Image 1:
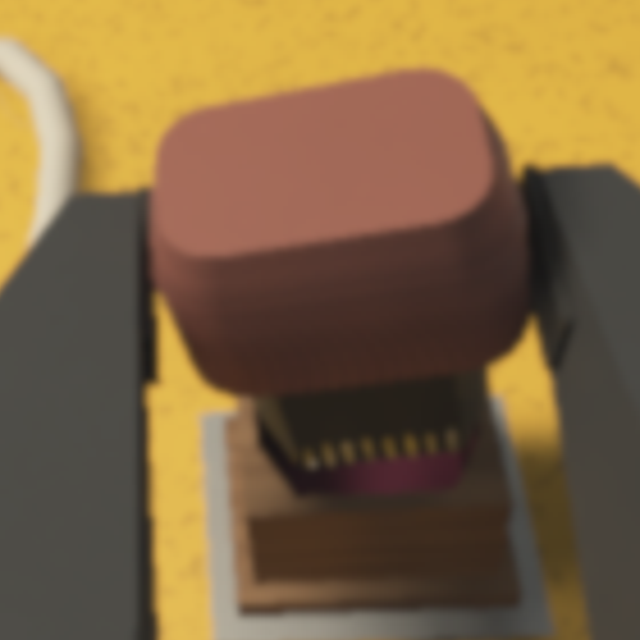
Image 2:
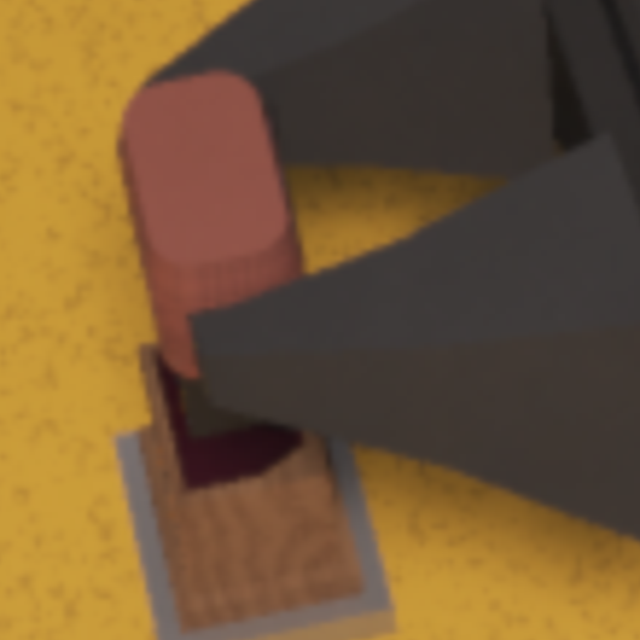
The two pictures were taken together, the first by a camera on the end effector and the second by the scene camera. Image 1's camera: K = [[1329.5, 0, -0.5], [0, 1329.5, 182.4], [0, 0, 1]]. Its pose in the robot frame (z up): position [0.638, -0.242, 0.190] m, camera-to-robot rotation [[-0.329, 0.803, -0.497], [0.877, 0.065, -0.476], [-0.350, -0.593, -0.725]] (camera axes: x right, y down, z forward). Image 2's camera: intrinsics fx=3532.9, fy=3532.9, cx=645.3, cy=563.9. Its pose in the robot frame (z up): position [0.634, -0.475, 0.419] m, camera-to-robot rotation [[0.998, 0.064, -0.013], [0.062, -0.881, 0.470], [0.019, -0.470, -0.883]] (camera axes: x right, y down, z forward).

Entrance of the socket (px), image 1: (364, 425)
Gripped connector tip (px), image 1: (372, 392)
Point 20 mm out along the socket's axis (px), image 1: (367, 316)
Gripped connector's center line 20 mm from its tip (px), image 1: (342, 274)
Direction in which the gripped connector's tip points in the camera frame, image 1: [0.32, 0.60, 0.73]
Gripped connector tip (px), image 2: (234, 351)
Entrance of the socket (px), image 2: (230, 409)
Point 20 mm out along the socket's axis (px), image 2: (210, 294)
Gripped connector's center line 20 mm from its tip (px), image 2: (217, 250)
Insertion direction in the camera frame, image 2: [0.02, 0.60, 0.80]
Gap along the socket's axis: 9.3 mm
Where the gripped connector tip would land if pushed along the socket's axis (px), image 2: (243, 403)
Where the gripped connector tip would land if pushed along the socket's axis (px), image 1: (370, 439)

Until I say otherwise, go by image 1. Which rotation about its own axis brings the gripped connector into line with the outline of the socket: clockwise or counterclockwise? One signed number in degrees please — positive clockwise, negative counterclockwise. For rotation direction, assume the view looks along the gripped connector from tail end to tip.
0

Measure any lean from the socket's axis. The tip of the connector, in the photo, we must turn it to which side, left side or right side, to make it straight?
left

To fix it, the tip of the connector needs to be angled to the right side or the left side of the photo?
It needs to be angled to the left side.

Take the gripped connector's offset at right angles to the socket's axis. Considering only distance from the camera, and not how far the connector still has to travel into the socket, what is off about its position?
It is too close to the camera

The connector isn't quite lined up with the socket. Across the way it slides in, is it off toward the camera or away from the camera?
toward

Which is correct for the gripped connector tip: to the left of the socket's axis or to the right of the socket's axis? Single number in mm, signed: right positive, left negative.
0.6

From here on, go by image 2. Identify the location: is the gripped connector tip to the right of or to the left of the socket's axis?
Right

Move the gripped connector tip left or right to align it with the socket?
Left
